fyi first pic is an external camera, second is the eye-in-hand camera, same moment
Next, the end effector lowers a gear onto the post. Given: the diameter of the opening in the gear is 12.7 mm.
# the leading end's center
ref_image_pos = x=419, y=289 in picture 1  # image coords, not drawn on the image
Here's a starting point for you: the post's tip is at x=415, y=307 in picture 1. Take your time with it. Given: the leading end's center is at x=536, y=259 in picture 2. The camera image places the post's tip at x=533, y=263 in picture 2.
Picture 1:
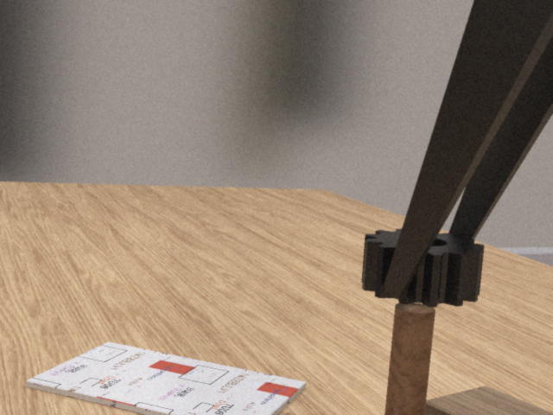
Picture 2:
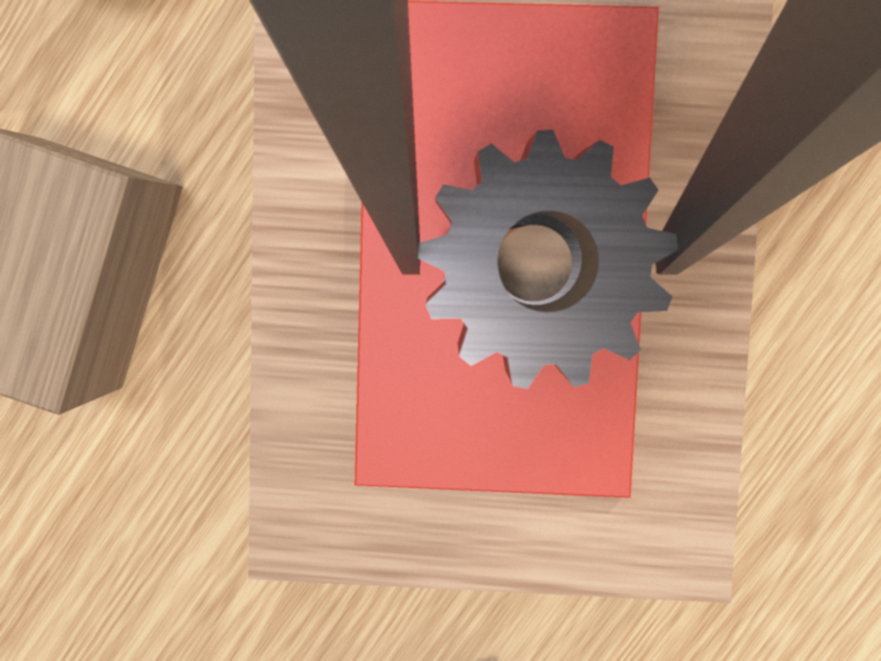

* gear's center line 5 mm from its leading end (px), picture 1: x=421, y=272
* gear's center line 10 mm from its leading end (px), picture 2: x=544, y=261
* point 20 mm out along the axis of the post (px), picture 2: x=543, y=268
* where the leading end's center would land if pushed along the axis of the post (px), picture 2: x=534, y=258
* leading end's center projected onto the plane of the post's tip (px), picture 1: x=417, y=308
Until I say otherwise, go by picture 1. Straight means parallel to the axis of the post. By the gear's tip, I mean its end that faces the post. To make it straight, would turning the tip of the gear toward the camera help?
Yes
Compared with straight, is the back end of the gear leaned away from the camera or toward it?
Toward the camera
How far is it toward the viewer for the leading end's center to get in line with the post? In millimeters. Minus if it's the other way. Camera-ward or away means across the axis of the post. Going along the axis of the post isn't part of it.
-0.3
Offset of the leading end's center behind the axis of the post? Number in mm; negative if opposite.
-0.3
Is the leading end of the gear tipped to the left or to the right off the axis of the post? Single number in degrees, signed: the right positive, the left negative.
1
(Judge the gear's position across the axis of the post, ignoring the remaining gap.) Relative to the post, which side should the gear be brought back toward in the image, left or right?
Left
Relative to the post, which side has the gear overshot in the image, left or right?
Right
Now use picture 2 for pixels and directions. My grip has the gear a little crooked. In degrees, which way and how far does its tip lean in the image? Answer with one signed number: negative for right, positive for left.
2°
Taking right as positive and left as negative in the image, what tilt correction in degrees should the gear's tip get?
2°
